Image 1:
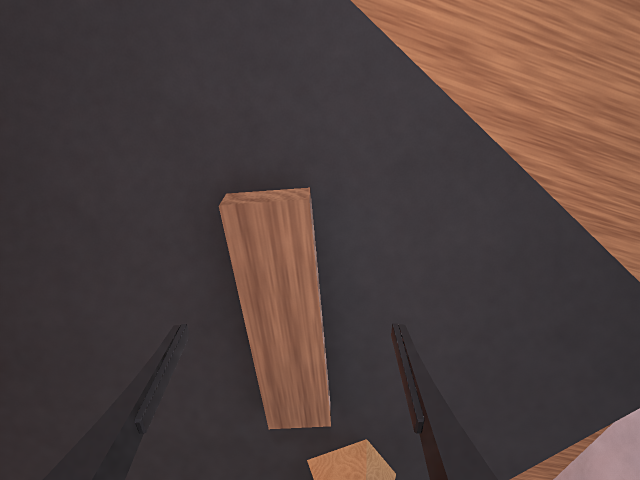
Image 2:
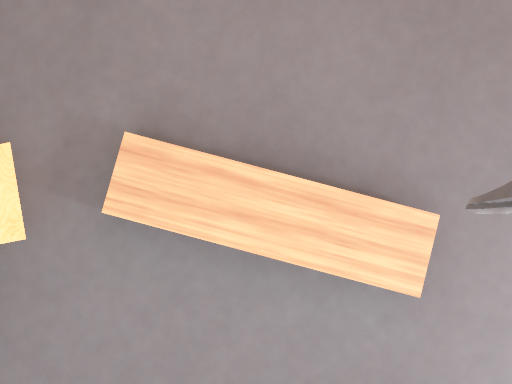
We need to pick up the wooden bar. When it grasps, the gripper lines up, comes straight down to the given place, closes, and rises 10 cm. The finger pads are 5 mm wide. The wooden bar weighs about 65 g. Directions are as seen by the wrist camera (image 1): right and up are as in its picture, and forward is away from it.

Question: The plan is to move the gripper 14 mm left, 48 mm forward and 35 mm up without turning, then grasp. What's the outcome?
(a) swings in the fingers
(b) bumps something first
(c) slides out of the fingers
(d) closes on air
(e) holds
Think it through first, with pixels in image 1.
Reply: Open fingertips: (195, 227) and (339, 226)
Their height above the table: 24 mm
Way in: clear.
Between the pads: nothing. They close 8 mm short of it.
Answer: d
